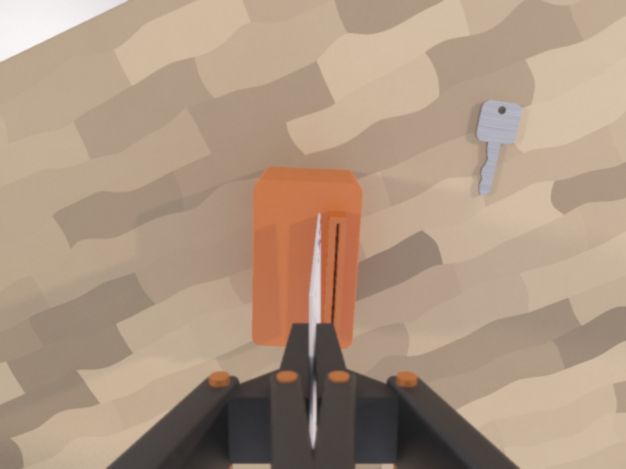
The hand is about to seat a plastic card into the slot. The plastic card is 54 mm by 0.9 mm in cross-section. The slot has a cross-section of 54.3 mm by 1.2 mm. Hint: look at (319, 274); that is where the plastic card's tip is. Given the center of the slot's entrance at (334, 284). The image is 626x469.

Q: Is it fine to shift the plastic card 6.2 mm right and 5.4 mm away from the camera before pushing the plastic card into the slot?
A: No. Twist the plastic card 2.4° clockwise, as seen from its back end. Then make that move, and slide it straight in.
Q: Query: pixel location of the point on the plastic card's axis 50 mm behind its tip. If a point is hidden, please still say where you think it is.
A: (315, 327)
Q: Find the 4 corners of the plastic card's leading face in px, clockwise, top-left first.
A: (318, 216), (320, 216), (320, 328), (318, 328)
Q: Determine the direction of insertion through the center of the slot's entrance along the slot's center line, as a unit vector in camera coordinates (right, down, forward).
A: [0.00, -0.26, 0.97]
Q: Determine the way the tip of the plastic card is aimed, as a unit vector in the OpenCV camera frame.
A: [0.04, -0.28, 0.96]
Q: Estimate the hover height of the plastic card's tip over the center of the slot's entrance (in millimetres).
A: 0.6 mm
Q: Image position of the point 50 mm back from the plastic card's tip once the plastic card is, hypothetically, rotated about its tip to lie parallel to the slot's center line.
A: (320, 324)
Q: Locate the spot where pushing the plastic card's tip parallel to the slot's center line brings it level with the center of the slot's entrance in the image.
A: (319, 274)
